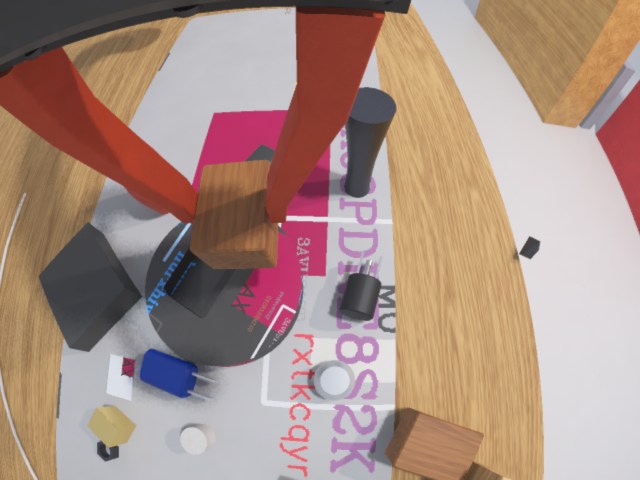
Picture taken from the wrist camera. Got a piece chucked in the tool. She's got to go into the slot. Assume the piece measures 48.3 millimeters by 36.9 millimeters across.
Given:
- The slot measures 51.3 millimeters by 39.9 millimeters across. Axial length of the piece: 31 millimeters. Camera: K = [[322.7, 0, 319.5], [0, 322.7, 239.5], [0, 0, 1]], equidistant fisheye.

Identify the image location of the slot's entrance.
(201, 273)
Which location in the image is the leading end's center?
(246, 227)
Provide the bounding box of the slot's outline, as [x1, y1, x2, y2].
[161, 231, 244, 320]
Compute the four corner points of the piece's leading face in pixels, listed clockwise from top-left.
(221, 193), (278, 189), (275, 266), (213, 268)
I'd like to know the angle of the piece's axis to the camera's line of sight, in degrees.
28
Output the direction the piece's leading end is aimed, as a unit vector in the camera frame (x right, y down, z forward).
[0.06, 0.35, 0.93]
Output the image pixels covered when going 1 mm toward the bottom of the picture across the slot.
1.4
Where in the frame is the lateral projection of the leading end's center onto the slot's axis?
(177, 252)
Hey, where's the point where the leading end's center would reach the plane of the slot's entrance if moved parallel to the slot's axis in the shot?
(259, 253)
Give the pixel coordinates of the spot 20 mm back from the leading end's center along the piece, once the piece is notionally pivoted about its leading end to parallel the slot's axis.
(237, 210)
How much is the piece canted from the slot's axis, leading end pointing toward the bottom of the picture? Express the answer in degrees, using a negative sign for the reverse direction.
-3
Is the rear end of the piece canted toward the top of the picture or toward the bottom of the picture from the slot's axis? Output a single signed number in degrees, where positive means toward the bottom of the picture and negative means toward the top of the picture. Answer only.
+3
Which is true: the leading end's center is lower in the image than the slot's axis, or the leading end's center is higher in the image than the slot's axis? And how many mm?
14.9 mm higher
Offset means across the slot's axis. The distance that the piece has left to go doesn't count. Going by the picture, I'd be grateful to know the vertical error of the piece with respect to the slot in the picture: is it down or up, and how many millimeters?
Up, 14.9 mm
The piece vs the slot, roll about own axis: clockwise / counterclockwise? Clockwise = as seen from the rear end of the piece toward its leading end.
counterclockwise
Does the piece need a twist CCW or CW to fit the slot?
It needs a 29° twist CW.
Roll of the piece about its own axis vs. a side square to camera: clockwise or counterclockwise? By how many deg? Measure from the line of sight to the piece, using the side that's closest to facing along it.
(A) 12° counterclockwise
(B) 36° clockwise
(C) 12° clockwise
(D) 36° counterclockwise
B
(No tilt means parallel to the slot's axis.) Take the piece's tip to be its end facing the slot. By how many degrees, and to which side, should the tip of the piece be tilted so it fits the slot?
3° to the left
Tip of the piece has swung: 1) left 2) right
2
